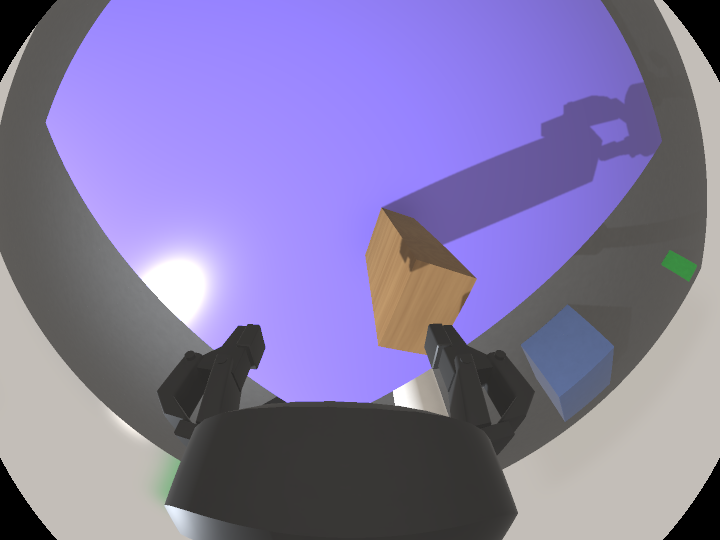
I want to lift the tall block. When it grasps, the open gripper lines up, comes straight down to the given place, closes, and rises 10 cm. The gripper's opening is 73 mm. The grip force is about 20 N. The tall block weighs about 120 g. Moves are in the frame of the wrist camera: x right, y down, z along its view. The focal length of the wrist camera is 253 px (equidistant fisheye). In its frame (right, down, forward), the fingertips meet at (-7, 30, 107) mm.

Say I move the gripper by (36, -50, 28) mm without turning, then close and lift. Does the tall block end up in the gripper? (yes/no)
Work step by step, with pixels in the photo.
Open fingertips: (346, 231) and (473, 234)
Their height above the table: 93 mm
Way in: clear.
The fingers overlap it by 35 mm from their tips.
They meet a corner or a slope.
That's too steep for friction to hold.
Answer: no
